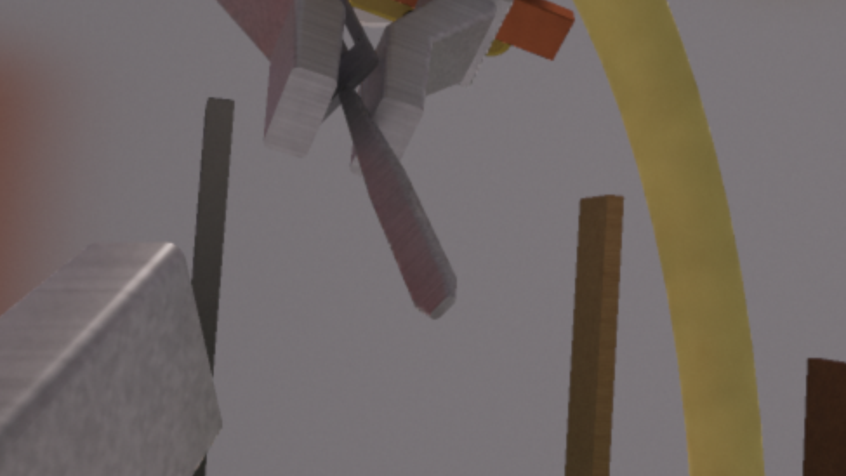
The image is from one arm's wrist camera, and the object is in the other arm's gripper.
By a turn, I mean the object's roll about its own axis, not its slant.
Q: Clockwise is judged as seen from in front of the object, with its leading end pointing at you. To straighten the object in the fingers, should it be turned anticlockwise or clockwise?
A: anticlockwise
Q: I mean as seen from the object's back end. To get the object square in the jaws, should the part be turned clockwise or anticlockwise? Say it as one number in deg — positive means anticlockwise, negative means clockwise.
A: -22
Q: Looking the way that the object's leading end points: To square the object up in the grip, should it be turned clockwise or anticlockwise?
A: clockwise
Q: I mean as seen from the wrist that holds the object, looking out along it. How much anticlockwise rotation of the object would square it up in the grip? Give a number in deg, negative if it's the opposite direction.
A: -22
